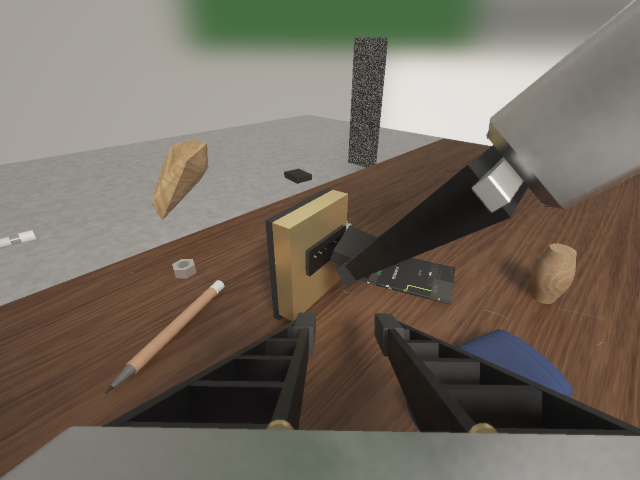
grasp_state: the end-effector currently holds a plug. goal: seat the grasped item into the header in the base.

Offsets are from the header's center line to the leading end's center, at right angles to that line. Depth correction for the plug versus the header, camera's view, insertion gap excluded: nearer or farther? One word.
farther

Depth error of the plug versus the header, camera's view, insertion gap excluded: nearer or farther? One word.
nearer

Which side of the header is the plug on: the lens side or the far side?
the lens side

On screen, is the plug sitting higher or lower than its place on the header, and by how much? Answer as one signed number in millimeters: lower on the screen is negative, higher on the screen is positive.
+7.5 mm

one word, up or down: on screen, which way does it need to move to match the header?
down

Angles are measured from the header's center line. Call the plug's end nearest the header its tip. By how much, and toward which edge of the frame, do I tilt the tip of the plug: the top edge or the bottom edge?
4° toward the bottom edge

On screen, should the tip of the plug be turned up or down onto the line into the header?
down

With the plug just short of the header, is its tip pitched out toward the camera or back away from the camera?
Out toward the camera

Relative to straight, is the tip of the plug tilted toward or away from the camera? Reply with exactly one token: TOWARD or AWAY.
TOWARD
